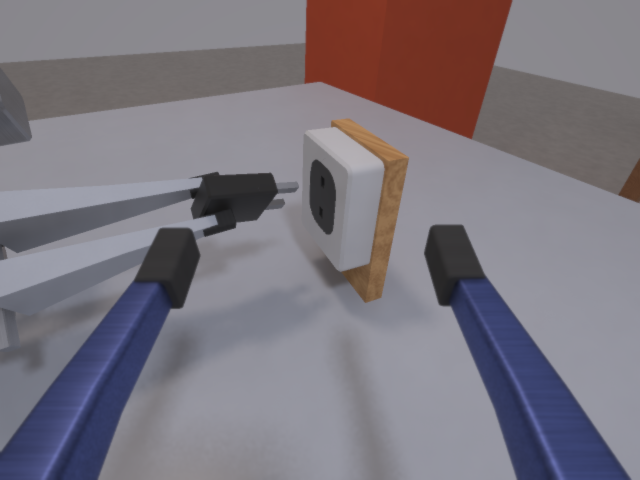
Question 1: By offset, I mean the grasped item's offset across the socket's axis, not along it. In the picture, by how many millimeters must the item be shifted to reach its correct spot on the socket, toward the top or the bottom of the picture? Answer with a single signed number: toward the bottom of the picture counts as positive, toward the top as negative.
+5.3 mm
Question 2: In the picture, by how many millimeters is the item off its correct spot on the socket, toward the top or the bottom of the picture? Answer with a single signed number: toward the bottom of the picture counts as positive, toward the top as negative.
-5.3 mm
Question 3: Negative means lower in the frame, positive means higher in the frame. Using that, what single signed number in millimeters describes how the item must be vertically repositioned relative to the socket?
-5.3 mm
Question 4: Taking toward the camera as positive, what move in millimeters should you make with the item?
5.3 mm
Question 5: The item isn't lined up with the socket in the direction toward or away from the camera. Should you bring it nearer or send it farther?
Nearer
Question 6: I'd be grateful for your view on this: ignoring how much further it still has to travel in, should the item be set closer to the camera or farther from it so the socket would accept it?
closer
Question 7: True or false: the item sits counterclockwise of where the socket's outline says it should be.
False.
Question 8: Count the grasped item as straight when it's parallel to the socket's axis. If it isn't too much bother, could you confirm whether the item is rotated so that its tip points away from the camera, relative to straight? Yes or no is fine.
Yes
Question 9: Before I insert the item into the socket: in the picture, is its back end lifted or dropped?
Lifted
